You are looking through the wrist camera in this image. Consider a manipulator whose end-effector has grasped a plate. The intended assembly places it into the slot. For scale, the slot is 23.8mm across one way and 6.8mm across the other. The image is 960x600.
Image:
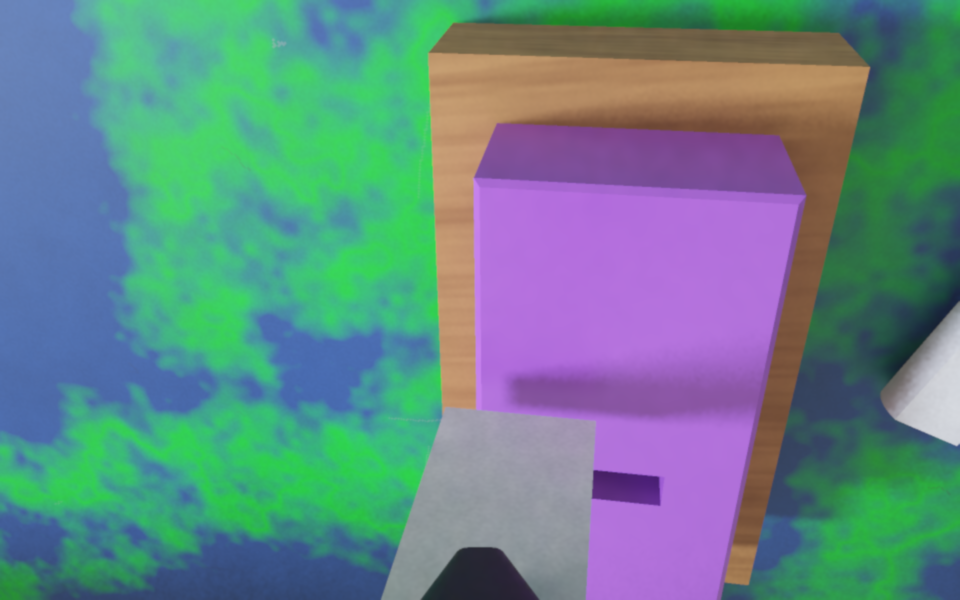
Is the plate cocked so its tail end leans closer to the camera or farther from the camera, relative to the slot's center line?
closer
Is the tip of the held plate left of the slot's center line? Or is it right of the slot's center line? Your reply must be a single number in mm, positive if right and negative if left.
-12.9
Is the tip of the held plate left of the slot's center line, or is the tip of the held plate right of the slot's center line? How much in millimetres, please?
left, 12.9 mm
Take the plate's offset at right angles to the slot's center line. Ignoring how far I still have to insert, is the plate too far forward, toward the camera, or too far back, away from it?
It's too far forward.
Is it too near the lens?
Yes
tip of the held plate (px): (519, 429)
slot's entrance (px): (592, 484)
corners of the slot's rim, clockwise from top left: (525, 462), (664, 476), (660, 506), (524, 491)
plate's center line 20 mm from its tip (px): (502, 518)
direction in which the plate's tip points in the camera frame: [0.16, -0.46, 0.87]
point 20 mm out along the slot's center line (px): (587, 575)
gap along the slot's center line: 8.1 mm
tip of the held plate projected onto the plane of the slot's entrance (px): (525, 398)
